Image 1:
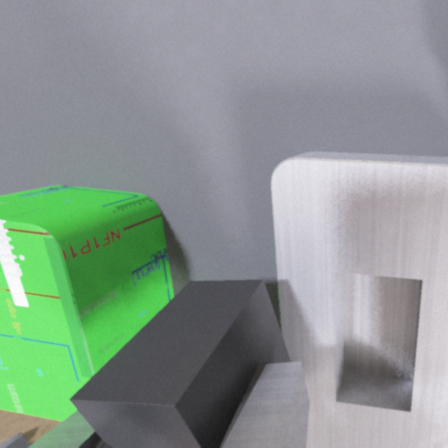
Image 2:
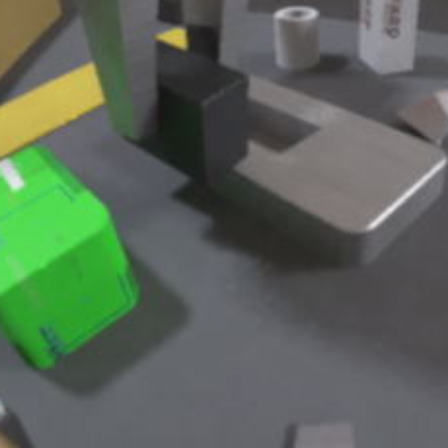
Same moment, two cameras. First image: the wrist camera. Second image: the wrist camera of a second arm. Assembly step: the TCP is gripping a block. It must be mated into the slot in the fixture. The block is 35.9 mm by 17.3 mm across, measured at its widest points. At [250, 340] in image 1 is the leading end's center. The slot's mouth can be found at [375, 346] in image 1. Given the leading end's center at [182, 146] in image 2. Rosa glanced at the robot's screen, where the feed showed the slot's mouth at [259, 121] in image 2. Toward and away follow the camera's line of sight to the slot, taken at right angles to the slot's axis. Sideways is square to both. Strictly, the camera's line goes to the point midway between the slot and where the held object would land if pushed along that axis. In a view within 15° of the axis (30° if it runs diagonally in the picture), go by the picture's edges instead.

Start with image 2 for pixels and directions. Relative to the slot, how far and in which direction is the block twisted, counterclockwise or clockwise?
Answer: It's twisted 8° counterclockwise.
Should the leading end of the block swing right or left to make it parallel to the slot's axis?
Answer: right
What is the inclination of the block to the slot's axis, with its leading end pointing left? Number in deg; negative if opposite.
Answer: 5
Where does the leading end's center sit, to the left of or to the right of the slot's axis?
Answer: left
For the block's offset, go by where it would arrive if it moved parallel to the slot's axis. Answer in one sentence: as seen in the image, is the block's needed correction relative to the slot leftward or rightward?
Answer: Its needed correction is rightward.
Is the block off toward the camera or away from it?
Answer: toward
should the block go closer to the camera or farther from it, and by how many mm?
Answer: farther from the camera, 16.0 mm
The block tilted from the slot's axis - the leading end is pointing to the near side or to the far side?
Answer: far side
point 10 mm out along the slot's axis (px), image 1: [369, 379]
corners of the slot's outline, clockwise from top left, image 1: [334, 272], [422, 279], [411, 412], [335, 401]
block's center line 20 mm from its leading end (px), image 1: [198, 429]
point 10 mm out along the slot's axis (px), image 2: [256, 94]
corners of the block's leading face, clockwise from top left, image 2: [122, 138], [163, 112], [247, 156], [207, 188]
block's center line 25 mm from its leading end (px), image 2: [176, 72]
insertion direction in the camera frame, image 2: [-0.02, 0.76, 0.65]
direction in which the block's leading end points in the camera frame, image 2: [-0.14, 0.69, 0.71]
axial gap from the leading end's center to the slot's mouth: 4.8 mm
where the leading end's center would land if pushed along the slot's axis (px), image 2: [185, 159]
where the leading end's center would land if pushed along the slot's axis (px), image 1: [259, 328]
